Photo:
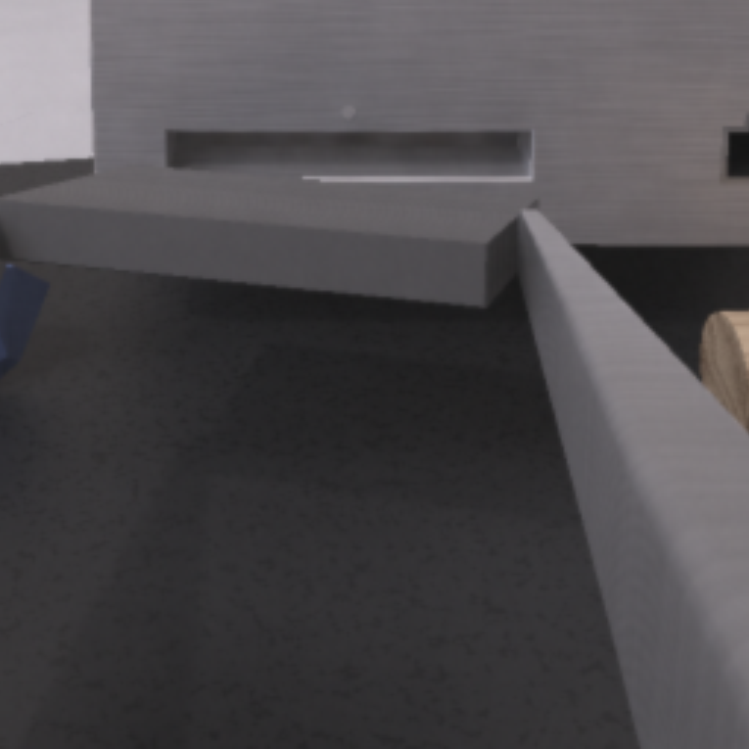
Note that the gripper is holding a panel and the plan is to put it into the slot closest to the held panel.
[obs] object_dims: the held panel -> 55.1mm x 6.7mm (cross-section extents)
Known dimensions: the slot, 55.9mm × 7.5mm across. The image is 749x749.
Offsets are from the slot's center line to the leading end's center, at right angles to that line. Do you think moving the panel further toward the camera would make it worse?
Yes
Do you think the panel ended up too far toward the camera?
Yes
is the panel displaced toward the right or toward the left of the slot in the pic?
toward the left
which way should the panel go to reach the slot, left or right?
right
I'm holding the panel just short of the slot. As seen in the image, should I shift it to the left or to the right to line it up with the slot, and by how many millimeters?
To the right, 3.3 mm
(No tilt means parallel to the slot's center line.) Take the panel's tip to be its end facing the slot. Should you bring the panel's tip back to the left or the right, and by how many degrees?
The left, 15°
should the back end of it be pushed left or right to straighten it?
right
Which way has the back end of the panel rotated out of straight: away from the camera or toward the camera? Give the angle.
Toward the camera, 14°
